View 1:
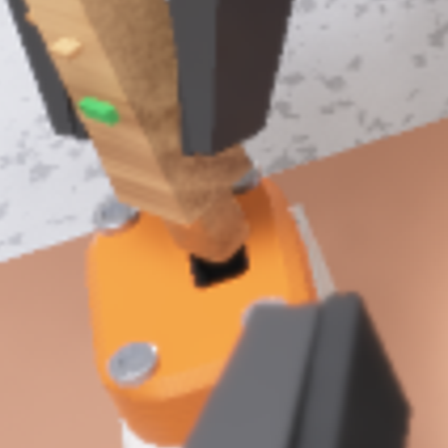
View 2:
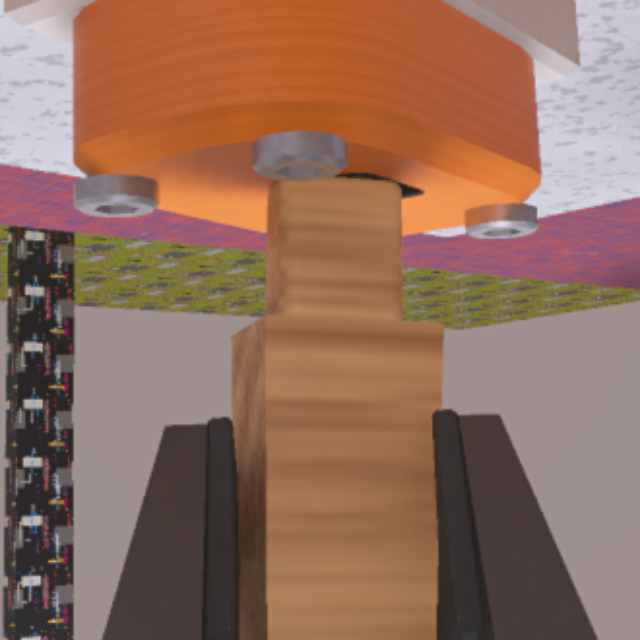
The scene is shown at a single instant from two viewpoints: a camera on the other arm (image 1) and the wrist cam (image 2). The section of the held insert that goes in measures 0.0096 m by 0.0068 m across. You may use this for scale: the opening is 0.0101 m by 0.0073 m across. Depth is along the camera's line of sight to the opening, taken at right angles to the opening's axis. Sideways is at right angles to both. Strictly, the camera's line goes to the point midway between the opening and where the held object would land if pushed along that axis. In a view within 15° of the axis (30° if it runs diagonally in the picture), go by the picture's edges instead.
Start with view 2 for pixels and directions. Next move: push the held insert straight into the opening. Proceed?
Not yet. Swing the held insert's rear end 2.4° right, pivoting on its tip. Turn it 39.8° clockwise, as seen from its rear end. Shift the held insert 2 mm right and 3 mm to the far side. Then guide it straight in.
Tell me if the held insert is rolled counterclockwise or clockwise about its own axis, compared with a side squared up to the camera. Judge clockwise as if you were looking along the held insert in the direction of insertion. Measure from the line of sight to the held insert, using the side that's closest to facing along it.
clockwise
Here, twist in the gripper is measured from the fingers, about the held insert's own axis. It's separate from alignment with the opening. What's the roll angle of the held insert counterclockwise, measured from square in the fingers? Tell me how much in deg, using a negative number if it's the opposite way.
-13.3
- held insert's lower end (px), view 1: (214, 240)
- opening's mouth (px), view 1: (218, 257)
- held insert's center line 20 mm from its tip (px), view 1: (162, 135)
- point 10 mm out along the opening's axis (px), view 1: (195, 207)
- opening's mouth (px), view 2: (357, 190)
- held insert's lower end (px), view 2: (333, 187)
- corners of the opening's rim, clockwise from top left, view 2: (283, 186), (361, 171), (429, 193), (354, 206)
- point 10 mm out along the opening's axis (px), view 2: (363, 315)
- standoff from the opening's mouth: 0 mm
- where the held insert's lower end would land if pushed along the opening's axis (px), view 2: (333, 183)
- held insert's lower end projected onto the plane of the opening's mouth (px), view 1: (215, 242)
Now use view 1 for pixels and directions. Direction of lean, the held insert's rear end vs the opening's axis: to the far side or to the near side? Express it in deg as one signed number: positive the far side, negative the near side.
2.3
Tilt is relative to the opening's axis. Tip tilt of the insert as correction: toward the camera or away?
As correction, the tip should be tilted 2.3° away from the camera.
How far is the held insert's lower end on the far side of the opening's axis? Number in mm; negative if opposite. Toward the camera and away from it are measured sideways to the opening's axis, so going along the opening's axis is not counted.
3
